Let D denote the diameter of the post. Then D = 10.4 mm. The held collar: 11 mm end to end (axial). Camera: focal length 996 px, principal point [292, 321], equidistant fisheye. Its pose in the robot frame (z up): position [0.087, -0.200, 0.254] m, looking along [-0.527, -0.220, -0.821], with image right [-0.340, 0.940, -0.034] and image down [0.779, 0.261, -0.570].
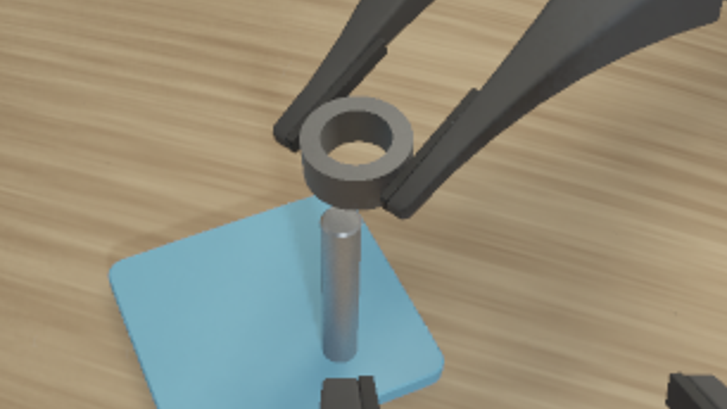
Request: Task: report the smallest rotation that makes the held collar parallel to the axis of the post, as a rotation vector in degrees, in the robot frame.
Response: [-1, -4, 0]
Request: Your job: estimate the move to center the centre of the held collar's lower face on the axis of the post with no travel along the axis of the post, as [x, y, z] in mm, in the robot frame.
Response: [1.0, -3.8, 0.0]
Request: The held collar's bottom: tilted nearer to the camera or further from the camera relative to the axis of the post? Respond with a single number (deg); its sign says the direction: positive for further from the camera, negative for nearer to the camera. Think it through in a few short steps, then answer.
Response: If it were straight, the held collar would be seen about 44° from end-on
It's seen about 40° from end-on
Its rear end leans 44 - 40 = 4° nearer to the camera, so its bottom points further from the camera
=> 4
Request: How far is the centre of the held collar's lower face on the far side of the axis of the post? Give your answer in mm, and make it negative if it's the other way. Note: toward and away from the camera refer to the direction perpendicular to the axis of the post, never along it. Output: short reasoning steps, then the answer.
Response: Bottom at [357, 168], post at [340, 219]
Gap along the axis ≈ 18.8 mm
Pushed straight on, it lands at [356, 220]
Its miss has a component of 0.6 px nearer to the camera
Scale that way ≈ 3.06 px/mm
Offset = 0.6 / 3.06 = 0.2 mm
=> -0.2
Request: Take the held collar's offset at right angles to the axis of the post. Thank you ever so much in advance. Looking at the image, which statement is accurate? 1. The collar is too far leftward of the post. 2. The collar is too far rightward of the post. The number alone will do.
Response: 2
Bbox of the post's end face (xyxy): [322, 206, 358, 233]
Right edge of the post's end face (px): [358, 219]
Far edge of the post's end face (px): [341, 206]
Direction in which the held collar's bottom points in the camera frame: [0.08, 0.52, 0.85]
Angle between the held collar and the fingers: 79°
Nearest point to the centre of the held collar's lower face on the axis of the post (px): [341, 167]
